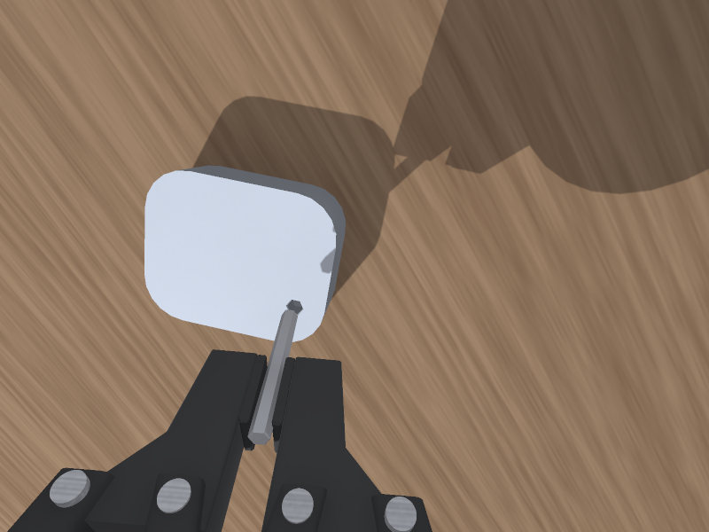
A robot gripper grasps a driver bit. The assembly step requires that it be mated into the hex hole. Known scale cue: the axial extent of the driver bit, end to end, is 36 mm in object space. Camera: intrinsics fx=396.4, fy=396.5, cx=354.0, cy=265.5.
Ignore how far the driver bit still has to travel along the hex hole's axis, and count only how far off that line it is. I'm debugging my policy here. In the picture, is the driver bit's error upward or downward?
Upward
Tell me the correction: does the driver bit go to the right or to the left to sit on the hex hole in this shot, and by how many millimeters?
To the left, 1.4 millimeters
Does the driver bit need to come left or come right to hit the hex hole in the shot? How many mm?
Left, 1.4 mm
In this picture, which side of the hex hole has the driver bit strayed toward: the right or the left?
It has strayed toward the right.
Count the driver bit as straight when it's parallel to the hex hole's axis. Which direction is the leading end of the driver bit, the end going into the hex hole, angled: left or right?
left
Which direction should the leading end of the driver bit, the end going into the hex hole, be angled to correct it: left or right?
right
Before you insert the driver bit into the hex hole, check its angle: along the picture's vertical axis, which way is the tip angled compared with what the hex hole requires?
Up
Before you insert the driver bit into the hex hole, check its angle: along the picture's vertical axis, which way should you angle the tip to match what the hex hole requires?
Down
